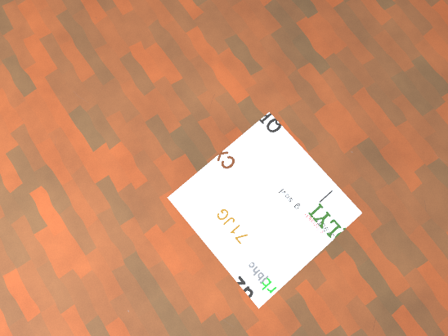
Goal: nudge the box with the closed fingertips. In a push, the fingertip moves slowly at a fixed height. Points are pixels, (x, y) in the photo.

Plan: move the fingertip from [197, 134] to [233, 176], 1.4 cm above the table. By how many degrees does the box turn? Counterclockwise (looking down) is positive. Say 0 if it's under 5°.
0
